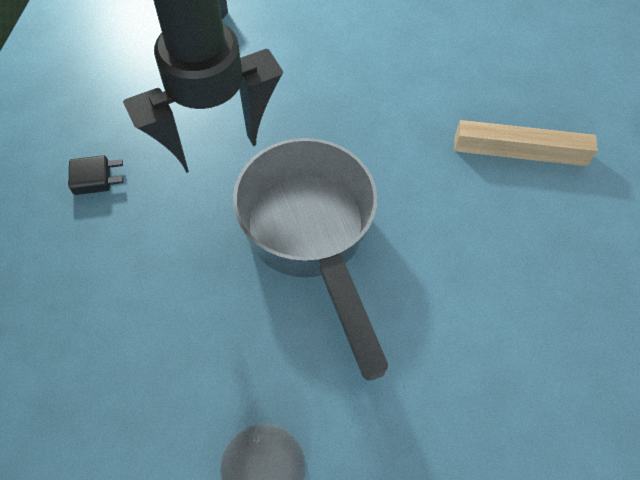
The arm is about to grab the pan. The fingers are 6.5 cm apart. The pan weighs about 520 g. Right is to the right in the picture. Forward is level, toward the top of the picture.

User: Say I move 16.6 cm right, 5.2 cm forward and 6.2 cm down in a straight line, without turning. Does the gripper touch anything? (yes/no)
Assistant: yes
